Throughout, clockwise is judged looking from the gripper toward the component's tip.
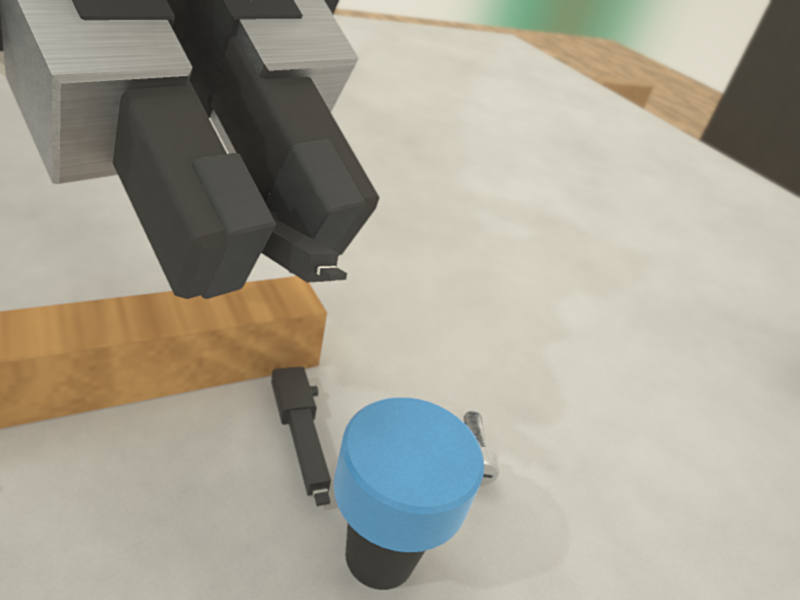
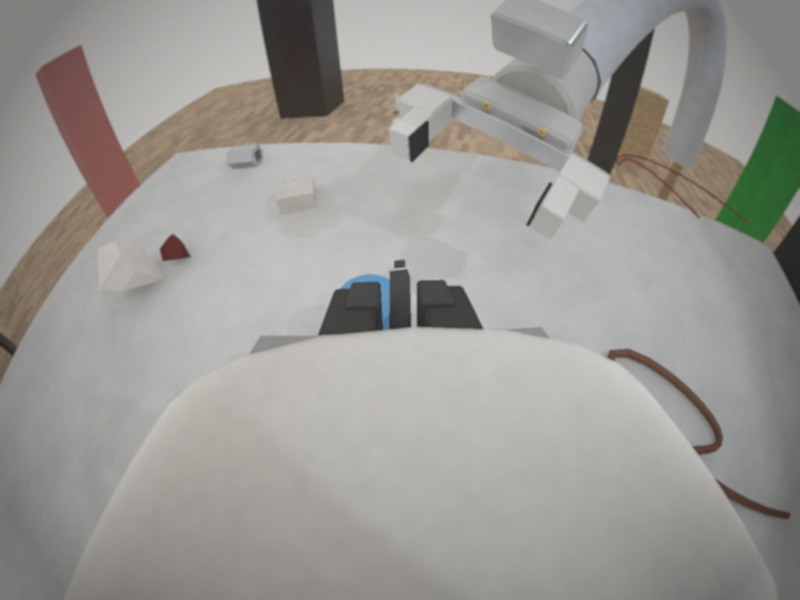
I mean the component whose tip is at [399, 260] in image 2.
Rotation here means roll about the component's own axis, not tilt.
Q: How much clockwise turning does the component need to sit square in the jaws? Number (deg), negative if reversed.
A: 12.3
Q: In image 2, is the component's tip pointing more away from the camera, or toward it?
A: Away
